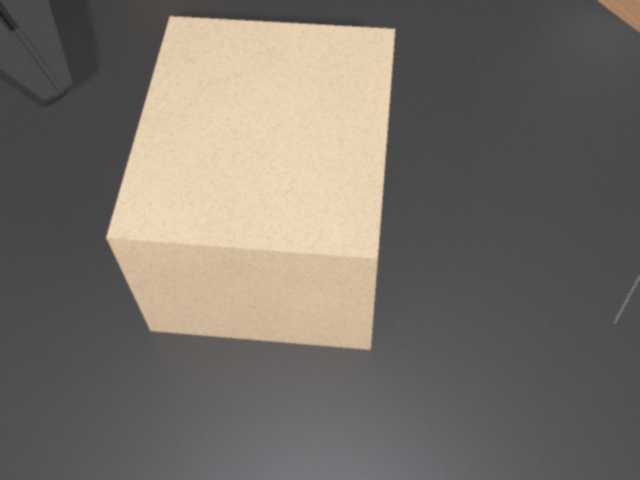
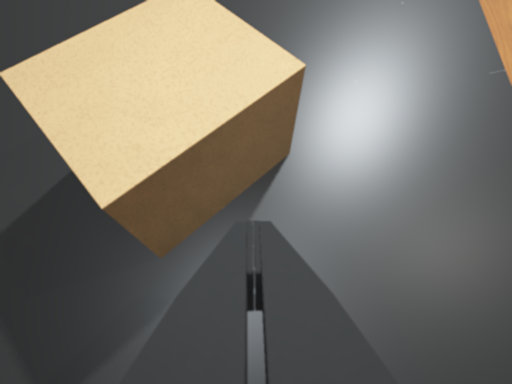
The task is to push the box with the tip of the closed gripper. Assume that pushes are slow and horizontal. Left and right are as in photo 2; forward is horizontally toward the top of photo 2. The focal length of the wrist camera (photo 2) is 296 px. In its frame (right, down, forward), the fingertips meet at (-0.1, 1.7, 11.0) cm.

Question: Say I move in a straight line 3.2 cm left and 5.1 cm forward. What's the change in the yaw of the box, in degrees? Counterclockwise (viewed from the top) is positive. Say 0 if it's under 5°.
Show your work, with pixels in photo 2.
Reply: The push goes from (253, 237) to (182, 126).
In photo 2, it goes mostly up.
The center of mass is at (173, 121). Projected to the push's height, it's at (162, 91).
The push's line passes through the center of mass.
Pushing up, through the center of mass, slides it with almost no turn.
Answer: 0

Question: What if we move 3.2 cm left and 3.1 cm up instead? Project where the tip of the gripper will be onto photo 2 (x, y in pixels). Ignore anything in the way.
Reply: (139, 202)

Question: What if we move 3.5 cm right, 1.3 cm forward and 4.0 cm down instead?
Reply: (322, 236)

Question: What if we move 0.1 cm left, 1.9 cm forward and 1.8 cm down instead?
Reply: (251, 209)

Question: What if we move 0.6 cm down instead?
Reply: (253, 240)

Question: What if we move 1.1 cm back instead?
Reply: (253, 267)

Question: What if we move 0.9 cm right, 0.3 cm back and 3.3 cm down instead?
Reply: (273, 266)

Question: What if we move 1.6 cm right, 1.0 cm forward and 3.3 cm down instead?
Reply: (286, 239)
